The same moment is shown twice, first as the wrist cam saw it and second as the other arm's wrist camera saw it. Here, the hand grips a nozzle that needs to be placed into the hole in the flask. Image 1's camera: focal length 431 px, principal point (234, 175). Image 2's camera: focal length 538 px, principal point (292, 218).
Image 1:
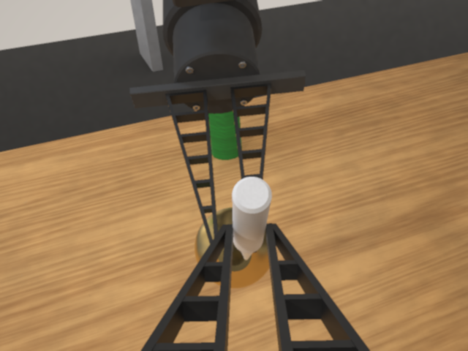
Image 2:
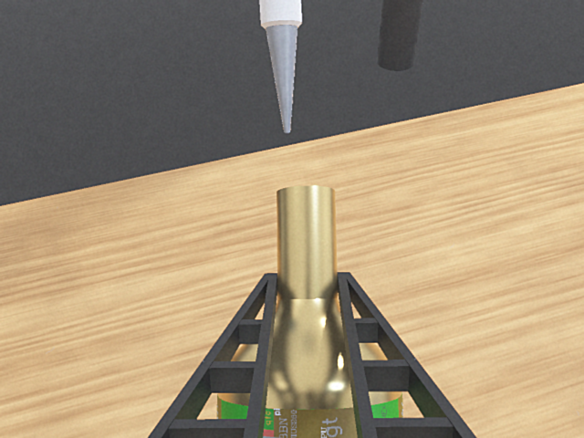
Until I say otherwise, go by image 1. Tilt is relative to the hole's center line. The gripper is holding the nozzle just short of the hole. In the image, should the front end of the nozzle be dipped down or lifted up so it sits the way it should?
up

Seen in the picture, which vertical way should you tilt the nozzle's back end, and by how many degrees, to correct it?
Down, 18.9°
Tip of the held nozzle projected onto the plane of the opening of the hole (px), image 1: (245, 254)
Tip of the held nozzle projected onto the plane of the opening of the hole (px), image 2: (287, 192)
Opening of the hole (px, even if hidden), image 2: (305, 191)
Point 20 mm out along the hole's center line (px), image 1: (234, 257)
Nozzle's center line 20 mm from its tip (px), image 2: (283, 59)
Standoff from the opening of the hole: 17.4 mm
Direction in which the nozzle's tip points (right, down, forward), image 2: [0.05, 0.98, 0.17]
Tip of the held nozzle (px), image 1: (246, 258)
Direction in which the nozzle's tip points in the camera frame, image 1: [0.00, 0.42, 0.91]

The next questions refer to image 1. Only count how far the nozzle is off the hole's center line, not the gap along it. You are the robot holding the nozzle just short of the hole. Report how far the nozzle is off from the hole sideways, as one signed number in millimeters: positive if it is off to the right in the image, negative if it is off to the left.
+5.0 mm
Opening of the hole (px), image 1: (234, 254)
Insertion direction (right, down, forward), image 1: [0.00, 0.10, 0.99]
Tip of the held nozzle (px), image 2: (287, 132)
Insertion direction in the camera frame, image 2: [0.01, 0.99, -0.15]
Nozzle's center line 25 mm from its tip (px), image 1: (247, 241)
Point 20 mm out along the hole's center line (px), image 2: (304, 122)
